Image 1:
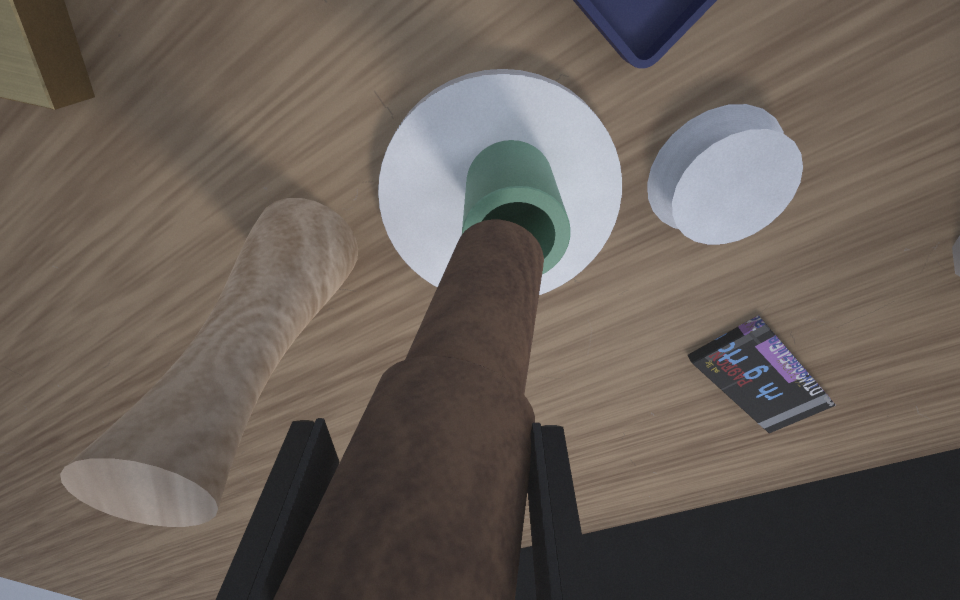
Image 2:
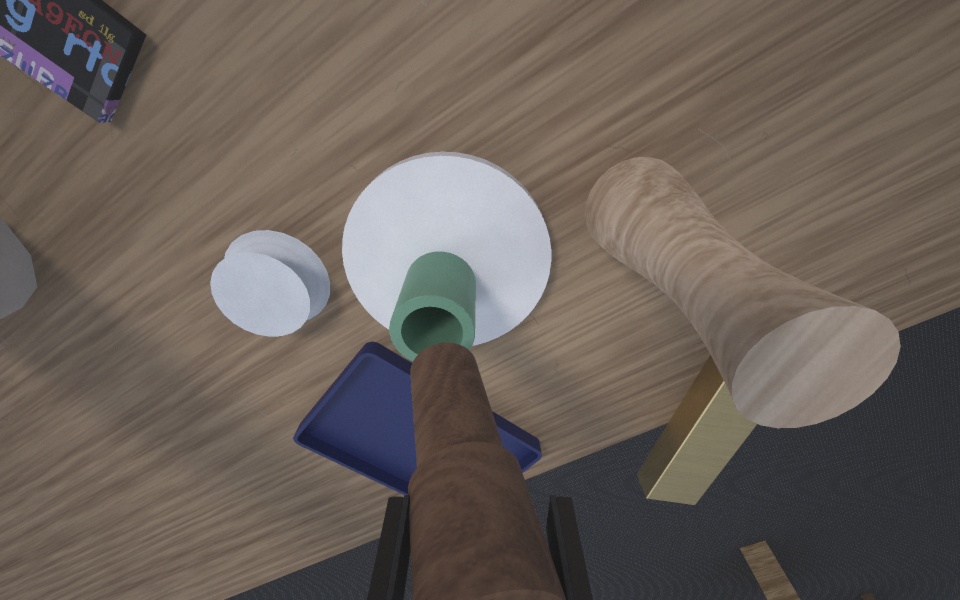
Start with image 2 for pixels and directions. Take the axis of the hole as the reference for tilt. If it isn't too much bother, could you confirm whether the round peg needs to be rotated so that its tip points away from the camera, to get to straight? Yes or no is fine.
No
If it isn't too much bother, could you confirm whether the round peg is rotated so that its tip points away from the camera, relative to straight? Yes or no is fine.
Yes
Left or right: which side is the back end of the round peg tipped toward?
Right
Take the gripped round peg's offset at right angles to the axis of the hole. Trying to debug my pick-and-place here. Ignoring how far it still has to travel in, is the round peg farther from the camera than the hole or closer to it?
Farther
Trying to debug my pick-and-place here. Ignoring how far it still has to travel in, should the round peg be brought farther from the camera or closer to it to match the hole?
Closer
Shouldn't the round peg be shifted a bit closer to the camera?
Yes
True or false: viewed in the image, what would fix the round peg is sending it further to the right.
False
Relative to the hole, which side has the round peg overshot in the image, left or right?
Right
